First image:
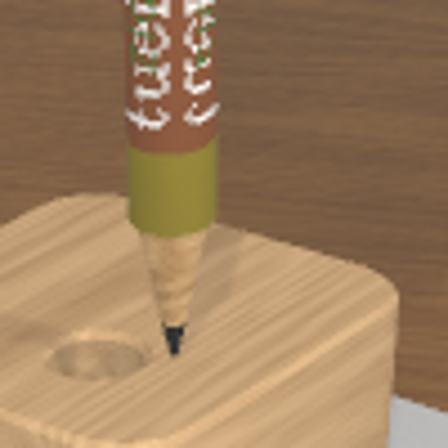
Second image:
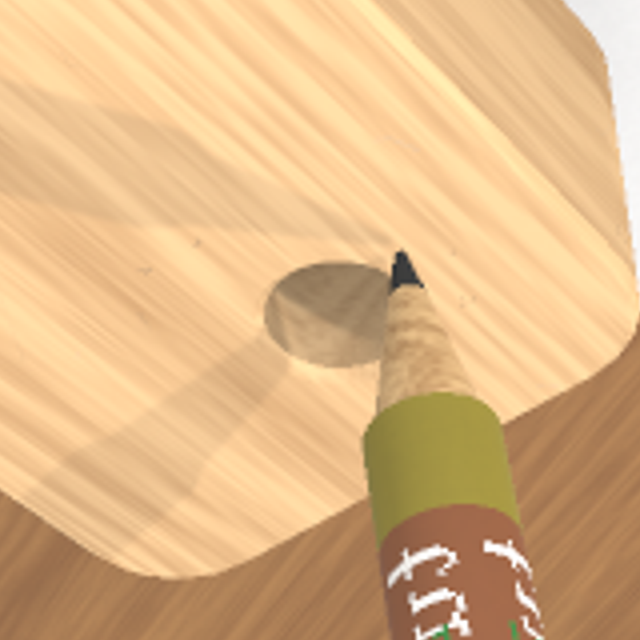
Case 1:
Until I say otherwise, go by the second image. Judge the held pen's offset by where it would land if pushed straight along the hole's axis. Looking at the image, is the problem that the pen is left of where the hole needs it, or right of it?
It's right of it.
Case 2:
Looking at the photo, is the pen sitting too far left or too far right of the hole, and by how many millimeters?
Too far right, 4.5 mm
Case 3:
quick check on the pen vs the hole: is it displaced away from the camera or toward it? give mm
toward the camera, 7.6 mm
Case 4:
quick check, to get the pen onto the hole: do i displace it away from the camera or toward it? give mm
away from the camera, 7.6 mm
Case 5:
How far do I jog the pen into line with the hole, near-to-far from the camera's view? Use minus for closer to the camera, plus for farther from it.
+7.6 mm
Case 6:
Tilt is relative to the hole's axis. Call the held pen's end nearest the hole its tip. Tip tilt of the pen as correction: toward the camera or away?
As correction, the tip should be tilted 2.9° away from the camera.
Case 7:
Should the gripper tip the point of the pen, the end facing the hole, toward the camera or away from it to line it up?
Away from it
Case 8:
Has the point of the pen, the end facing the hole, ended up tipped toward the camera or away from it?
Toward the camera
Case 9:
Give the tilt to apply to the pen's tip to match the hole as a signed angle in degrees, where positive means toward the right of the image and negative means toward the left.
+5.3°
